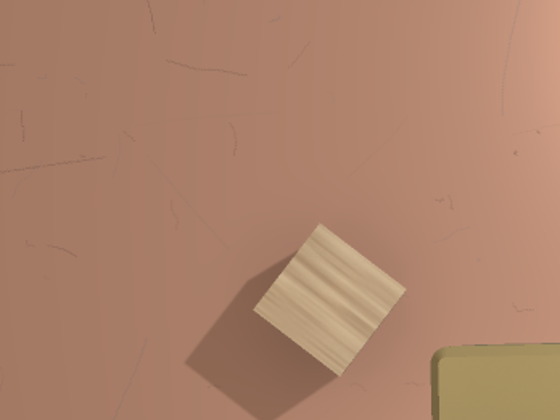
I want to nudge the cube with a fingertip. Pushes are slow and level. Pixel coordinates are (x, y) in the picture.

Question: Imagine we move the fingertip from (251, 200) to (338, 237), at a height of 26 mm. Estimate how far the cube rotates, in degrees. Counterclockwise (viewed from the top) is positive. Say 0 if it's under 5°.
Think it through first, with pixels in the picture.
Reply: In the picture, it goes mostly right.
The center of mass is at (332, 301).
The push's line passes above the center of mass.
Pushing right, above the center of mass, turns it clockwise.
Answer: -23
